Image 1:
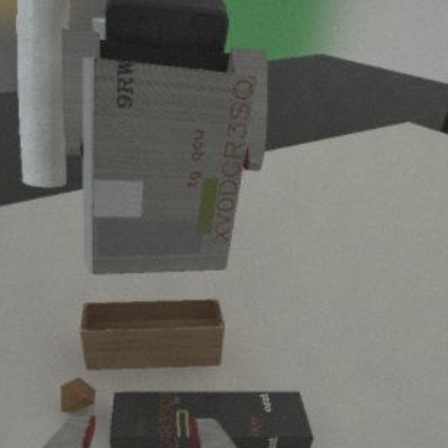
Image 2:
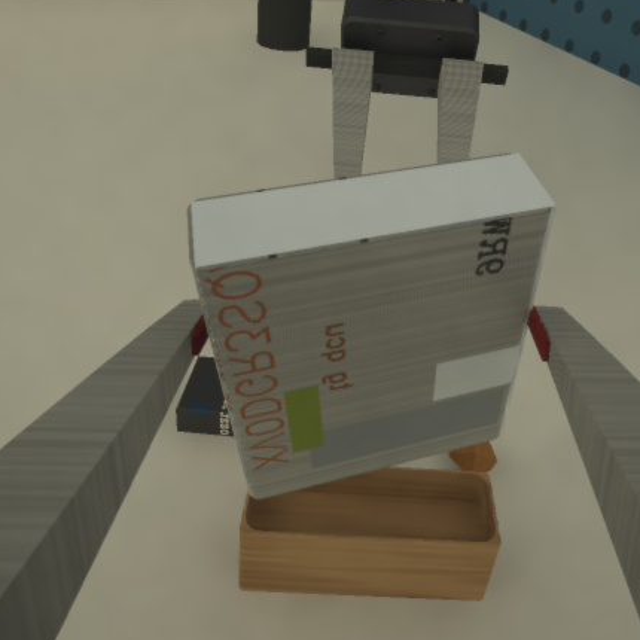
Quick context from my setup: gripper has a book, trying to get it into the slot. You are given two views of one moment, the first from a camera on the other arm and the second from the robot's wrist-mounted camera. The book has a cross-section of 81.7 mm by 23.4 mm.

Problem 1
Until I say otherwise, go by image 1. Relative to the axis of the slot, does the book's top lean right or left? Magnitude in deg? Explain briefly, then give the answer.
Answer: Leading end at (156, 264)
50 mm back along its center line: (164, 174)
If it were straight, that would be at (155, 179)
The difference has a component of 9.2 px right
At about 1.93 px/mm, that's 9.2 / 1.93 = 4.8 mm
Its top leans asin(4.8 / 50) = 6° that way, so its leading end points left
Answer: 6° right

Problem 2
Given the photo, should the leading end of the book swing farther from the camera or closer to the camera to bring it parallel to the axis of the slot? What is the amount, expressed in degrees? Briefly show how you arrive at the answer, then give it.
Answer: If it were straight, the book would be seen about 59° from end-on
It's seen about 70° from end-on
Its top leans 70 - 59 = 11° farther from the camera, so its leading end points closer to the camera
Answer: 11° farther

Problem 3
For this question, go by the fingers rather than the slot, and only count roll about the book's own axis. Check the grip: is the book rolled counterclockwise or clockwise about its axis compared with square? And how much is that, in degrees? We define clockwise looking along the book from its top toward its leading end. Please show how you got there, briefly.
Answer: Across its leading end, its midline runs from (86, 267) to (220, 262)
Square in the fingers, that would run from (86, 259) to (225, 269)
So it's rolled about 16° counterclockwise
Answer: 16° counterclockwise

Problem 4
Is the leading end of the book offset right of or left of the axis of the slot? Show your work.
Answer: Leading end at (156, 264), slot at (152, 314)
Gap along the axis ≈ 34.7 mm
Pushed straight in, it lands at (157, 312)
Its miss has a component of 5.4 px right
Scale that way ≈ 1.58 px/mm
Offset = 5.4 / 1.58 = 3.4 mm
Answer: right

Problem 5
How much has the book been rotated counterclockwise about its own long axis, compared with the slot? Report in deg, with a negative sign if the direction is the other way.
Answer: 15

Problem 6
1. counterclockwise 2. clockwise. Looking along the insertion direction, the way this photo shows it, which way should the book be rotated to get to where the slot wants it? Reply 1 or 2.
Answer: 2

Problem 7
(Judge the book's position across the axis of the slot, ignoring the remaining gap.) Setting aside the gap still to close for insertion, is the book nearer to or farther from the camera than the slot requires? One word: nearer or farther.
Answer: farther

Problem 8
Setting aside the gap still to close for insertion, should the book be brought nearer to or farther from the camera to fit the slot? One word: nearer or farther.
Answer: nearer
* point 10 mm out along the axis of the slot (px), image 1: (151, 301)
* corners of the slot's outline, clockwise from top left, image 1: (85, 303), (217, 299), (223, 326), (81, 330)
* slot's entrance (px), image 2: (372, 500)
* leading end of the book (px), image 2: (373, 435)
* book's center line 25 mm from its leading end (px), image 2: (373, 390)
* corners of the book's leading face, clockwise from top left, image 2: (242, 433), (477, 379), (503, 437), (249, 502)
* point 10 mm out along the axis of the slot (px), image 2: (375, 481)
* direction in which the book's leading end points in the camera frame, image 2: [-0.03, 0.76, 0.65]
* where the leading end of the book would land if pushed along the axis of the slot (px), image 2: (363, 505)

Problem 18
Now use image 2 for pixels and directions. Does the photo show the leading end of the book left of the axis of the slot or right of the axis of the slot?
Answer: left

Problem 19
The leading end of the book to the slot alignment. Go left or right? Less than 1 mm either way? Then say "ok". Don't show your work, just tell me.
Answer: right
